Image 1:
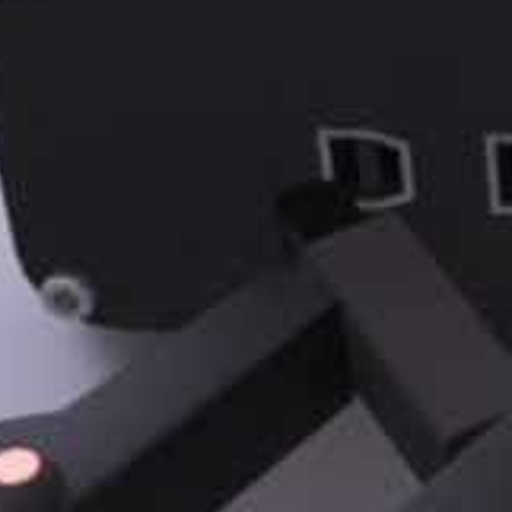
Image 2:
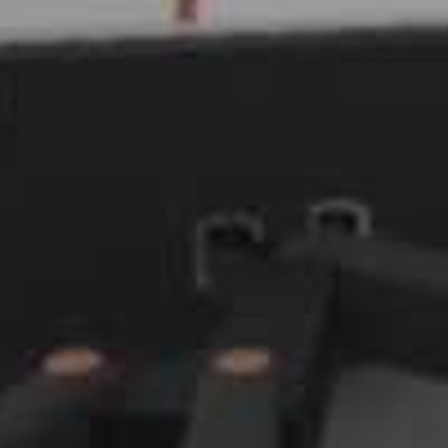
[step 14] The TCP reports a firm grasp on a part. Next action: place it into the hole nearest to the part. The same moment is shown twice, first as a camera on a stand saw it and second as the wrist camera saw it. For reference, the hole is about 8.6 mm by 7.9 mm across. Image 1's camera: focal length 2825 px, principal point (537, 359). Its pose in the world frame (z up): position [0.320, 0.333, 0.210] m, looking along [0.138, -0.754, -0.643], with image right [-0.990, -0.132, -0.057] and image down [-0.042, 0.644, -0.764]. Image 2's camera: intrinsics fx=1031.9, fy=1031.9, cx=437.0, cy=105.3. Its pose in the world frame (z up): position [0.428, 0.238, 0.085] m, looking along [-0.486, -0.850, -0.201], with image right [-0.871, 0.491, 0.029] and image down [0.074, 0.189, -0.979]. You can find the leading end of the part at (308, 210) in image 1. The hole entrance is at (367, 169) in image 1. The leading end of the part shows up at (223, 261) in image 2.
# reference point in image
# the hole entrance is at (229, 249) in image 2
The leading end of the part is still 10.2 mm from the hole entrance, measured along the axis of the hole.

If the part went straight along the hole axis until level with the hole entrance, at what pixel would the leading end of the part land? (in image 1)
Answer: (326, 152)
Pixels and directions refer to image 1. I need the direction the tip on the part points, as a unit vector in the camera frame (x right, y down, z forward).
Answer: [-0.46, -0.57, 0.68]
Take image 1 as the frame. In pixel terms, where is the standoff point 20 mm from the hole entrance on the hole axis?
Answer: (332, 285)
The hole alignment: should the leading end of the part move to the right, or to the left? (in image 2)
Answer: right
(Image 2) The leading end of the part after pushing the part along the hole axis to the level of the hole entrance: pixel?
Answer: (202, 239)
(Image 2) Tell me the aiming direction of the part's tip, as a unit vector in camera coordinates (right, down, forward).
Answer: [-0.90, -0.14, 0.42]
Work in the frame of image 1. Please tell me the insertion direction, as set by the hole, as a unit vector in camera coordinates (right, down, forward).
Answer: [0.13, -0.64, 0.75]
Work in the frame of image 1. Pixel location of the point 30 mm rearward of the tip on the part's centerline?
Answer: (431, 375)
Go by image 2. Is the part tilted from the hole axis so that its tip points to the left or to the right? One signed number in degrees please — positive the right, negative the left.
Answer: -35
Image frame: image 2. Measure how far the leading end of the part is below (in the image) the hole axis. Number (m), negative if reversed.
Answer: -0.002
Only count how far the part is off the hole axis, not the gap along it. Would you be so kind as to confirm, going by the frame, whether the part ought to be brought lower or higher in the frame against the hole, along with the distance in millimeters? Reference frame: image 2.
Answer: Lower, 2 mm
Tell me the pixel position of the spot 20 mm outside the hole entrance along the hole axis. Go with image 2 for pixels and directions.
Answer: (277, 294)
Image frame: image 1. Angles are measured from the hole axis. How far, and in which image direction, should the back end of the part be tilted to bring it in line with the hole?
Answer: 33° to the left
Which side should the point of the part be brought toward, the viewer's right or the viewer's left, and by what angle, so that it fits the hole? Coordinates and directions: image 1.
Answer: The viewer's right, 33°
